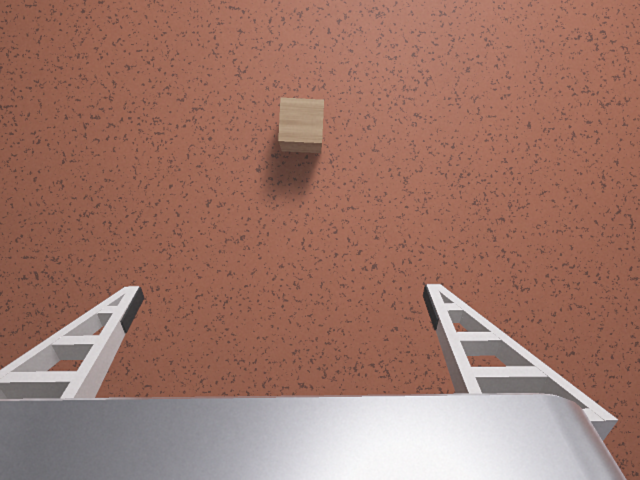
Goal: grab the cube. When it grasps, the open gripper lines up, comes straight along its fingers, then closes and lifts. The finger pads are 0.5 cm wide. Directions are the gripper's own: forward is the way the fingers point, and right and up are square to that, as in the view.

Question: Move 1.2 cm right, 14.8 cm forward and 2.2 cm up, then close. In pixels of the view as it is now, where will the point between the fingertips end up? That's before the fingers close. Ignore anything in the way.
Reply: (316, 99)

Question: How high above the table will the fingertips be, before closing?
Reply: 1.8 cm

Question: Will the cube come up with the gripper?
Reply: Yes

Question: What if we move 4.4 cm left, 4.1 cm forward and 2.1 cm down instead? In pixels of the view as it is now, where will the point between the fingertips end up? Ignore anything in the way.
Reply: (192, 266)

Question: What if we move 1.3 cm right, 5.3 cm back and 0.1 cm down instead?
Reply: (328, 453)

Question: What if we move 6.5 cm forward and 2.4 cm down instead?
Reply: (293, 240)

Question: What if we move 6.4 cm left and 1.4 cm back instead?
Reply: (65, 325)
